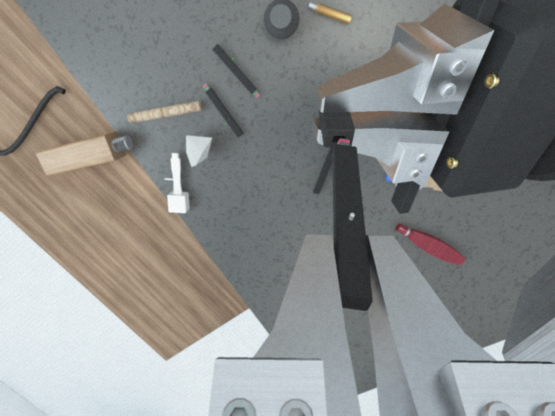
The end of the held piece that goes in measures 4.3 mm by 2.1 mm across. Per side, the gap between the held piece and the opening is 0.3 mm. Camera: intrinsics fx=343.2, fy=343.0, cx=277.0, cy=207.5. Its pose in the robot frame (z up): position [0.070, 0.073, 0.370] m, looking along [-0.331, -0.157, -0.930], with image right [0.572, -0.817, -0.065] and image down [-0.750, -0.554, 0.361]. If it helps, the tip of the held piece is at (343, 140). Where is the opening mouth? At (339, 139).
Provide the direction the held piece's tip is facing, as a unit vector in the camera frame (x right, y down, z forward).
[0.11, -0.69, 0.71]
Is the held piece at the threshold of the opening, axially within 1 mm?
yes
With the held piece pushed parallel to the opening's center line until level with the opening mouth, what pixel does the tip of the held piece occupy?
(343, 140)
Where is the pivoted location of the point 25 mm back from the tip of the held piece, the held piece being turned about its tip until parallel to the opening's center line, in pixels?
(355, 190)
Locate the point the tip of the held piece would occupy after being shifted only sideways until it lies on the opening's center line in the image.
(339, 139)
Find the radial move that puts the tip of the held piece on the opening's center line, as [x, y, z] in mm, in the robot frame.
[-0.6, 1.5, 0.3]
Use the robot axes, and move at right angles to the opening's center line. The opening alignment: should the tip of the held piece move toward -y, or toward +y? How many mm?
1.5 mm +y
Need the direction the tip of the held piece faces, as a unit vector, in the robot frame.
[0.35, 0.19, -0.92]
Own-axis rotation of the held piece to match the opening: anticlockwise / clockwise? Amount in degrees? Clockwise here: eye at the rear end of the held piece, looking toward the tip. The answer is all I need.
3 degrees anticlockwise
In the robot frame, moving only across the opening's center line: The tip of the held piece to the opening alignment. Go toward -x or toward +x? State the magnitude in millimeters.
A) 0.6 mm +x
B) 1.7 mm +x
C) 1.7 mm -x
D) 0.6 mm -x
D
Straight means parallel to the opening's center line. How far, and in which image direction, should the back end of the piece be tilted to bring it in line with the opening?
5° to the right
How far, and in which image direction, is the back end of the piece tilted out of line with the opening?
5° to the left
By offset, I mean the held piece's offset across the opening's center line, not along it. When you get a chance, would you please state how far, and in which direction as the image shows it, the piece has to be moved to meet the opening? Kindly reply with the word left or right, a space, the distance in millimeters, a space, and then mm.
left 1.4 mm
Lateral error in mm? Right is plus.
1.4 mm
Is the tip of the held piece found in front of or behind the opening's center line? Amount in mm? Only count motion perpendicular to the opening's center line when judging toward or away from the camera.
0.8 mm behind
